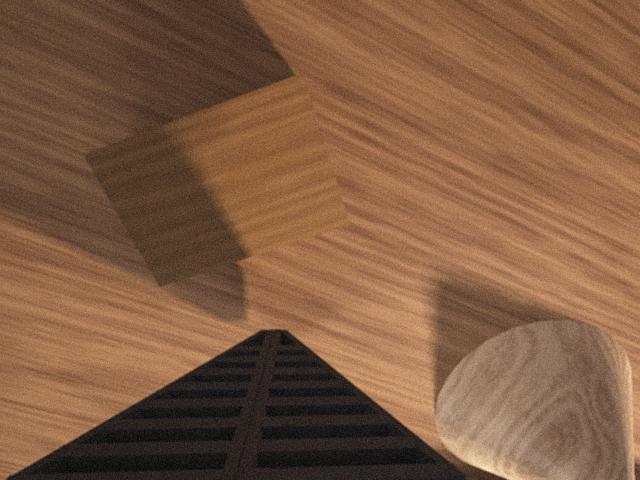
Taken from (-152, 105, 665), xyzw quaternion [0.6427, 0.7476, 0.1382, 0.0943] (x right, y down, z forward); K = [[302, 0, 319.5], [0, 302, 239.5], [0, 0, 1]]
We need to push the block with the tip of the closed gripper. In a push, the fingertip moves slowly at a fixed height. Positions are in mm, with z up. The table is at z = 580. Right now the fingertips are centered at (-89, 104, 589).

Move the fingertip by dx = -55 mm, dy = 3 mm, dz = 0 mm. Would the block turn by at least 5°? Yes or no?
Yes
